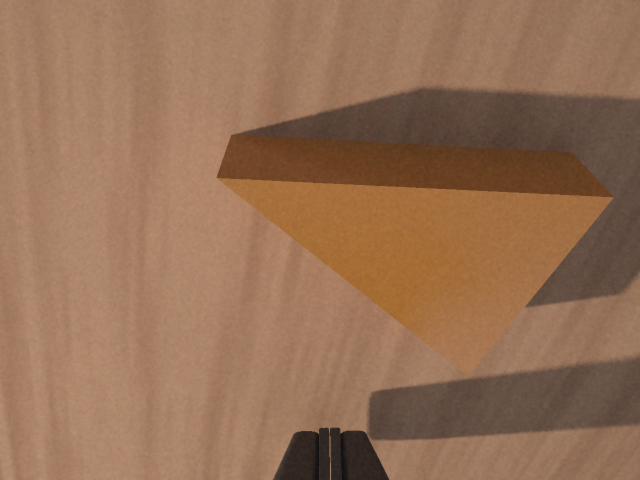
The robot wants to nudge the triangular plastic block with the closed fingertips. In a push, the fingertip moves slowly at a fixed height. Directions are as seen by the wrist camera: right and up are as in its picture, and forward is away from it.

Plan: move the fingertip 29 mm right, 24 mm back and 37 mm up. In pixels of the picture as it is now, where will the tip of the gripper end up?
(495, 294)

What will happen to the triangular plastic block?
It slides, and turns counterclockwise by about 40° (seen from above).
